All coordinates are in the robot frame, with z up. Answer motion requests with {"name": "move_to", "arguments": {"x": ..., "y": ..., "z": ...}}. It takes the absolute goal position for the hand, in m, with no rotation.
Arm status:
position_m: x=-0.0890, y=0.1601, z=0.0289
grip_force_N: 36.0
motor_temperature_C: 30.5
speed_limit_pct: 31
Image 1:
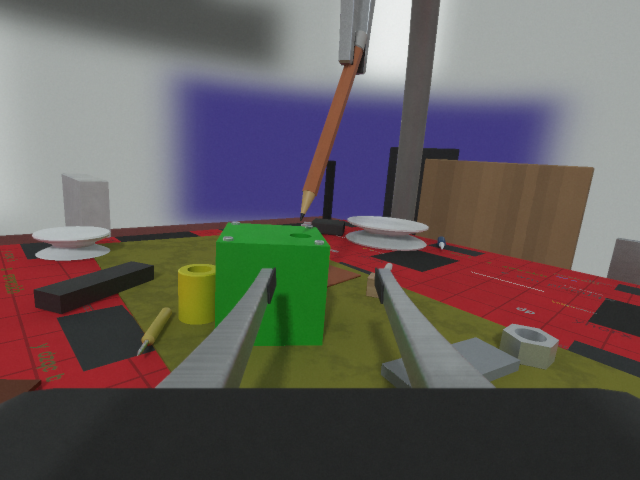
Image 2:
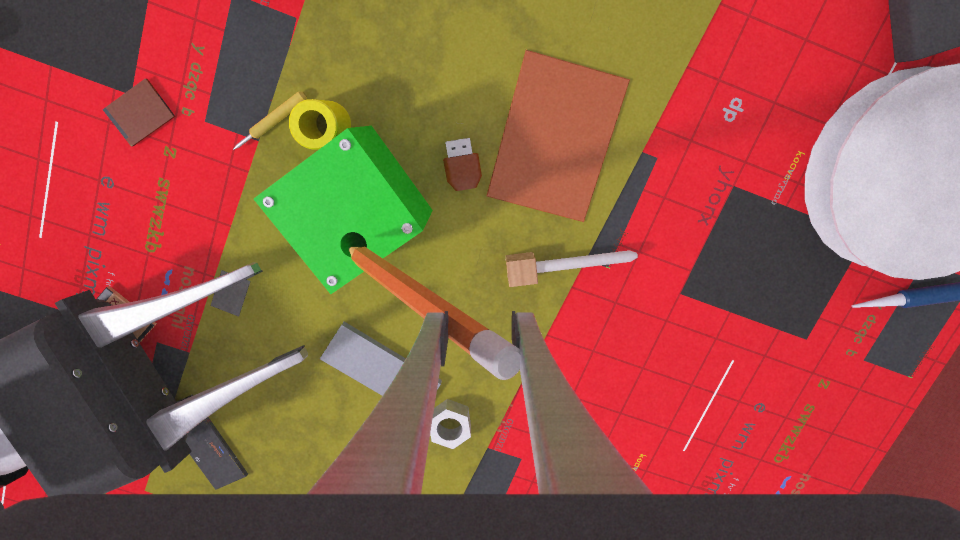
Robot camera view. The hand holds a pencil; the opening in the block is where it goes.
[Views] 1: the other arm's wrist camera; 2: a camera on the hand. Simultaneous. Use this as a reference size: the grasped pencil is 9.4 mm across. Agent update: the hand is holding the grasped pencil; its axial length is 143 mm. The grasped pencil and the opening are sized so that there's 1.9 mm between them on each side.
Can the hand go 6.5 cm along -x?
{"name": "move_to", "arguments": {"x": -0.1540, "y": 0.1601, "z": 0.0289}}

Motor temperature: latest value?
30.5 C
